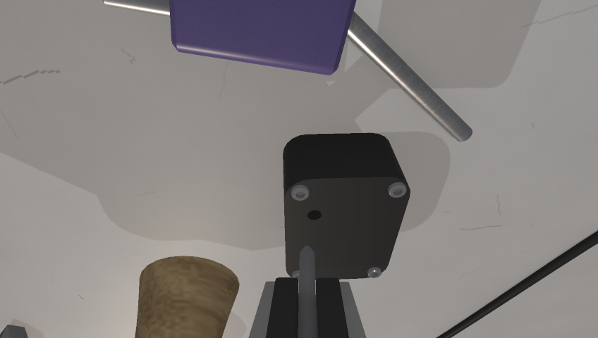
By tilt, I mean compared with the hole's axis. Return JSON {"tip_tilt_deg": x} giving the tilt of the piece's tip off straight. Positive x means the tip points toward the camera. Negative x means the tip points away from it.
{"tip_tilt_deg": -7}
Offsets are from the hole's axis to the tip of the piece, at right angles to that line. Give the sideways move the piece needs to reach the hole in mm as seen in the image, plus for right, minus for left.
+3.7 mm
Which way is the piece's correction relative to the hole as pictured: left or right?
Right
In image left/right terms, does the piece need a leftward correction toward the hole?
No
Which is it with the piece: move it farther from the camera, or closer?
Move it closer to the camera, 3.0 mm.
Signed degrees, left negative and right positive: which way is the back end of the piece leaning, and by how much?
-3°
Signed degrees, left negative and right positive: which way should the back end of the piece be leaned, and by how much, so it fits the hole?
+3°
